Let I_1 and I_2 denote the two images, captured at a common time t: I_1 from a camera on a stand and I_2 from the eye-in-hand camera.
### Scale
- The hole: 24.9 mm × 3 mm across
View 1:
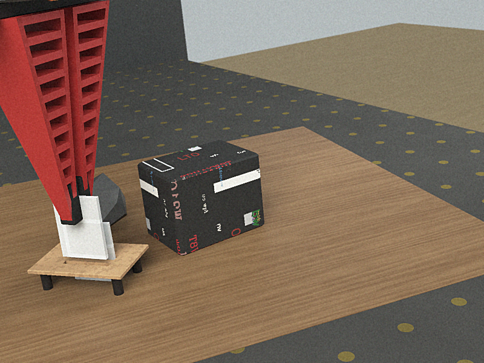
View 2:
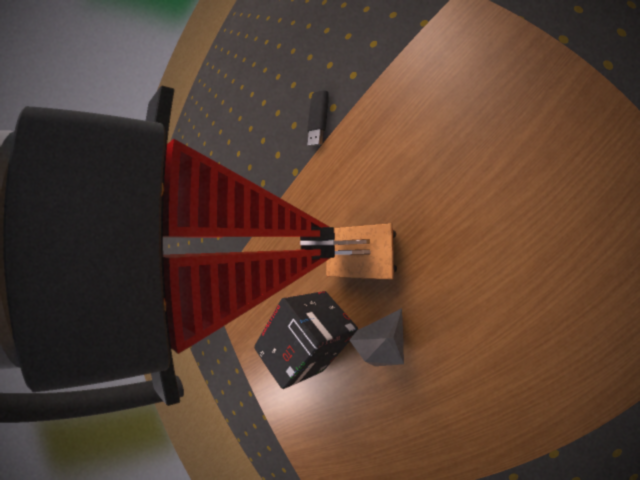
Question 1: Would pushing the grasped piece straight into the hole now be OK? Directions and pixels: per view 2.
Yes. It's lined up and straight, so guide it straight in.
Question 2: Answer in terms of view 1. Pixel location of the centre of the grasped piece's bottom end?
[85, 257]
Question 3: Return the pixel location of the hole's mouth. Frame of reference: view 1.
[86, 263]
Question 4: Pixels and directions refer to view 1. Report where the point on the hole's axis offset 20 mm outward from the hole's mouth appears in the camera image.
[79, 226]
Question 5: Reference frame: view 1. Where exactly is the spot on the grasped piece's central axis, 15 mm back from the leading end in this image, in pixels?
[80, 229]
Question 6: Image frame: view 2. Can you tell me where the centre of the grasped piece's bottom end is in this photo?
[350, 242]
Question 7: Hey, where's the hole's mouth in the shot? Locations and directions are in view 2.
[353, 242]
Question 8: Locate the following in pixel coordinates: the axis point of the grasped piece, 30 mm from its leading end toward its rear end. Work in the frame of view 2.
[318, 242]
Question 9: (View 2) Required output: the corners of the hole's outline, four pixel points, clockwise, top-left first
[337, 240], [369, 238], [370, 243], [337, 245]
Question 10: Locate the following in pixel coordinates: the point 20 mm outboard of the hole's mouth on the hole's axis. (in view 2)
[333, 241]
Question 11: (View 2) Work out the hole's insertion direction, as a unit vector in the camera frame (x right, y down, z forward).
[0.66, 0.02, 0.75]
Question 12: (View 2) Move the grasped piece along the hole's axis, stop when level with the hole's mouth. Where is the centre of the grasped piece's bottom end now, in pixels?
[353, 242]
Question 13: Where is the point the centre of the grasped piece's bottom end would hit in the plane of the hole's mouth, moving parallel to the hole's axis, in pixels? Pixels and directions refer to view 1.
[86, 263]
